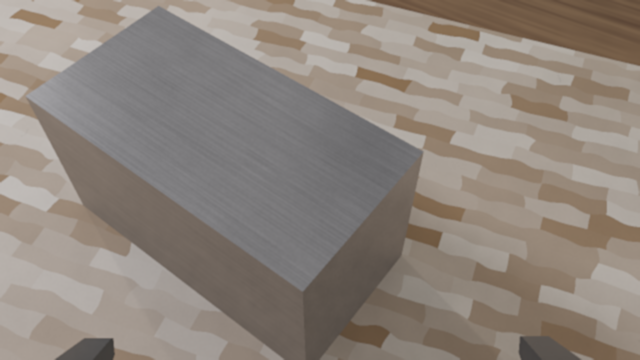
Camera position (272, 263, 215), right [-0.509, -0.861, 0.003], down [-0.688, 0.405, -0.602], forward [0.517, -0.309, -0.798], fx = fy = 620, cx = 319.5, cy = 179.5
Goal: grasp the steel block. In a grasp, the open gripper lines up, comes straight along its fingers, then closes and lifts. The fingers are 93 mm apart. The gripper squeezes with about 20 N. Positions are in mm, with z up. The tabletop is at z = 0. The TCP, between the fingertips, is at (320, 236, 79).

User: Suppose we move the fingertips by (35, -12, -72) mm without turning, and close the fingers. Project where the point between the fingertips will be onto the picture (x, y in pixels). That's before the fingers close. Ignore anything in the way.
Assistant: (295, 326)

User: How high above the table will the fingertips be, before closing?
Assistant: 6 mm

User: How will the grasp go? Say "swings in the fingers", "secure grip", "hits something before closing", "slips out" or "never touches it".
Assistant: slips out

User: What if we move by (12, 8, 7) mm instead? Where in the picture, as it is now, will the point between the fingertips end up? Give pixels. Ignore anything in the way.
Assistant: (261, 307)

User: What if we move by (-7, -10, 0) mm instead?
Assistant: (370, 345)

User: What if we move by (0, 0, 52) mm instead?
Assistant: (316, 221)

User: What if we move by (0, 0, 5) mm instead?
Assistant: (317, 336)
